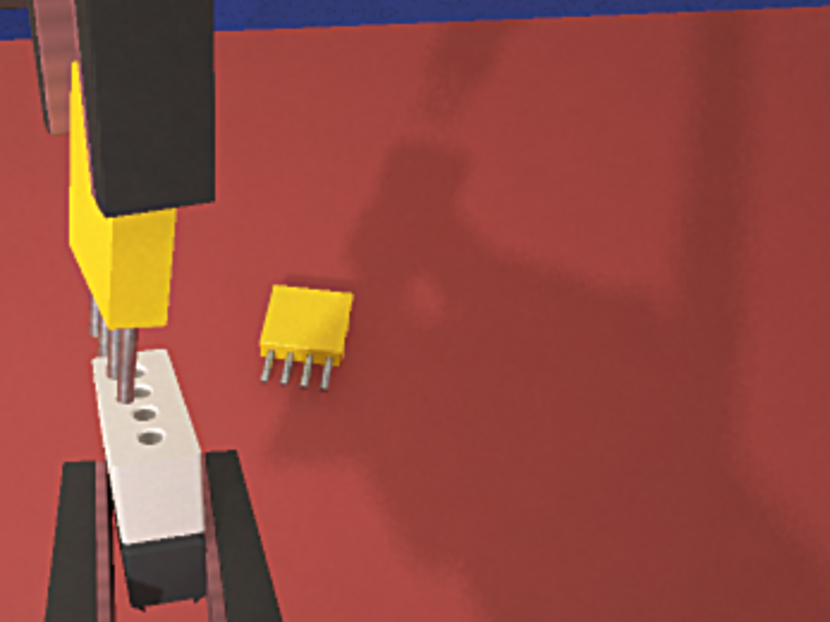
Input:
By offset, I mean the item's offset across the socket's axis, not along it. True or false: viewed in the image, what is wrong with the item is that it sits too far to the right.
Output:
False

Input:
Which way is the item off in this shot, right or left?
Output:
It's off to the left.

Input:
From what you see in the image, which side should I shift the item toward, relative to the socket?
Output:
The right

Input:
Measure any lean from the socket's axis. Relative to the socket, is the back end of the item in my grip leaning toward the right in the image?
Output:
Yes

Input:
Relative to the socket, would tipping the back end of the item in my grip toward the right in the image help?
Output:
No

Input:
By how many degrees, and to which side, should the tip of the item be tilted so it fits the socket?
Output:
8° to the right

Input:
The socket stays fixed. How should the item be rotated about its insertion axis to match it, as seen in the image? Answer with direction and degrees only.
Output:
clockwise 6 degrees

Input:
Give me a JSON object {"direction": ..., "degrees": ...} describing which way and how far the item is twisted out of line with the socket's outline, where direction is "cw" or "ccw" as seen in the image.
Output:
{"direction": "ccw", "degrees": 6}

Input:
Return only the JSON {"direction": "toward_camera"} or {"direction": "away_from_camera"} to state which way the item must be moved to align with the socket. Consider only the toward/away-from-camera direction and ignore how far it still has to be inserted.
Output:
{"direction": "away_from_camera"}
